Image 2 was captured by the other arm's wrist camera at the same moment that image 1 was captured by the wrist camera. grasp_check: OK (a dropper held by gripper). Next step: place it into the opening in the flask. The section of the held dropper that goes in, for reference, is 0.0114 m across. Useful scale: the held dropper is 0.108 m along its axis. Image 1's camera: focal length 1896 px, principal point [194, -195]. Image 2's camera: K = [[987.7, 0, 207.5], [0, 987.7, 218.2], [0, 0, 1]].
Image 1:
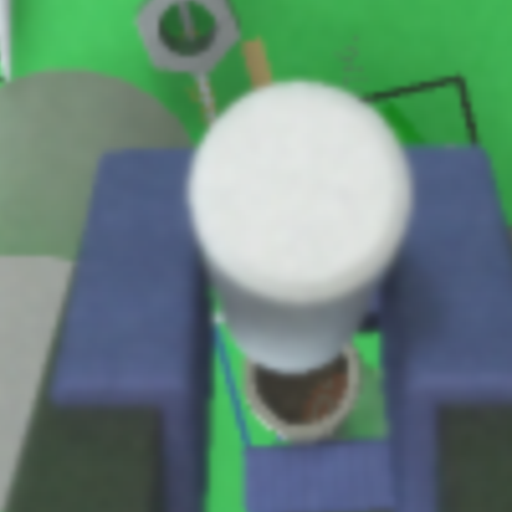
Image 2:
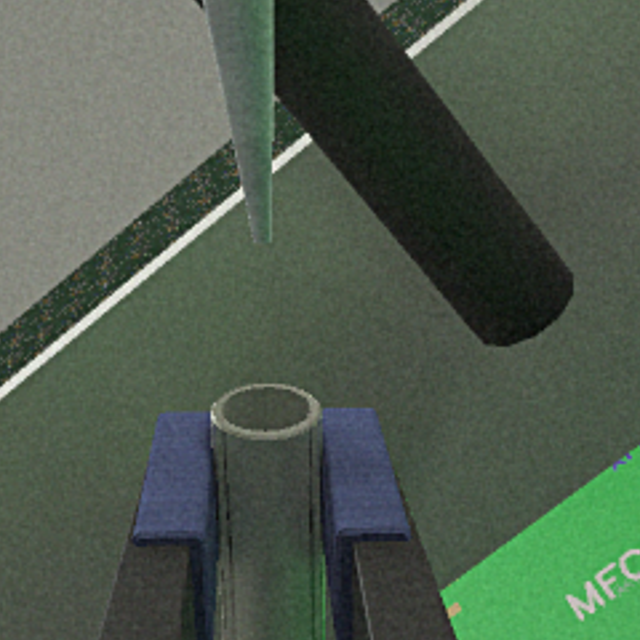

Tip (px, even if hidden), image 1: [287, 344]
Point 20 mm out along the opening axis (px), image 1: [278, 353]
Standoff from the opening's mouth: 24.3 mm
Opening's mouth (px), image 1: [301, 374]
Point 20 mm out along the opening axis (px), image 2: [261, 268]
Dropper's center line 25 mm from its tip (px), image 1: [289, 322]
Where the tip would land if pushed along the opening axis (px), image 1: [313, 371]
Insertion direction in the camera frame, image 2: [0.05, 0.95, 0.31]
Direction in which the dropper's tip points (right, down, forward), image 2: [0.11, 0.89, 0.43]
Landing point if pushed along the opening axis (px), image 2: [268, 414]
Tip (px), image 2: [262, 240]
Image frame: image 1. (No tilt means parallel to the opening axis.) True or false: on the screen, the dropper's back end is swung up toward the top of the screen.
False
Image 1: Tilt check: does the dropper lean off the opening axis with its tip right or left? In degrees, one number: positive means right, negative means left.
-8
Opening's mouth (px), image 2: [266, 408]
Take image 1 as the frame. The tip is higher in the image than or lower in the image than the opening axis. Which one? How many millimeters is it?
0.4 mm higher
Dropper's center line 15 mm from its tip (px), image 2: [251, 127]
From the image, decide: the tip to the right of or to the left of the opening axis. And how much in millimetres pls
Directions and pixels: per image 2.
0.3 mm right
